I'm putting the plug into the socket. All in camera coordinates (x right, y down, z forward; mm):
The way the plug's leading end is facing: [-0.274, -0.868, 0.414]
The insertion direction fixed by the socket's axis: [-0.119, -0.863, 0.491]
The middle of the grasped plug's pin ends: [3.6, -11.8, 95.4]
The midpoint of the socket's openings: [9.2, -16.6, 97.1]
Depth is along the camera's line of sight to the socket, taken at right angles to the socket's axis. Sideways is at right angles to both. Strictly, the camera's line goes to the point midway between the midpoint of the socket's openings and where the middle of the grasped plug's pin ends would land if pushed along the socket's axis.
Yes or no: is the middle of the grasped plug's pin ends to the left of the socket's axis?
yes
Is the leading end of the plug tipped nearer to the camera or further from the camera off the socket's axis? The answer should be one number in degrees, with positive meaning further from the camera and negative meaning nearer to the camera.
-6
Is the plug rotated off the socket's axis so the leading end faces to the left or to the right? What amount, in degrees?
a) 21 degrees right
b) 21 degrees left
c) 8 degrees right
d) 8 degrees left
d
